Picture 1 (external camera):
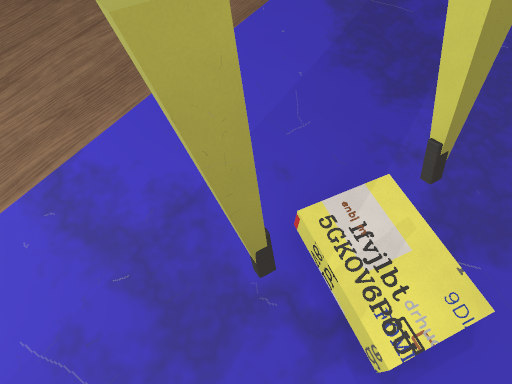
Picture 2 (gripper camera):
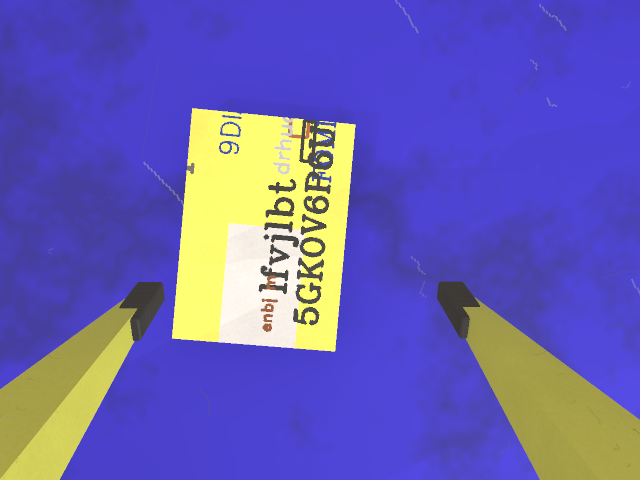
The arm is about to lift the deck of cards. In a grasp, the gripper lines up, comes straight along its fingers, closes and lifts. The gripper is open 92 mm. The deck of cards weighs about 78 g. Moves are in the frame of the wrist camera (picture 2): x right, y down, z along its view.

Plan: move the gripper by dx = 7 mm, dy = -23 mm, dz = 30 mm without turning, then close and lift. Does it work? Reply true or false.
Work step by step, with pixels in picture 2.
Open fingertips: (206, 225) and (435, 226)
Their height above the table: 10 mm
Way in: a finger hits the deck of cards at (182, 241).
Answer: false
